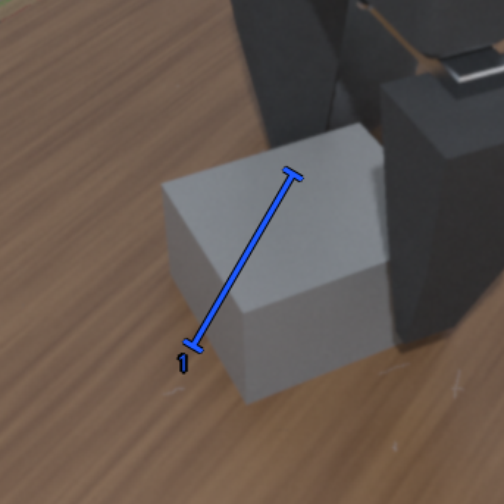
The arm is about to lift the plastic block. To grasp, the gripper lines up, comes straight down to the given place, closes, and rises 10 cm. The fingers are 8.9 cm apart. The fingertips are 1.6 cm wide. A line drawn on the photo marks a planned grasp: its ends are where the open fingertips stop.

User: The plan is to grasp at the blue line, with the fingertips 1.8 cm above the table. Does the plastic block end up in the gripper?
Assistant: No
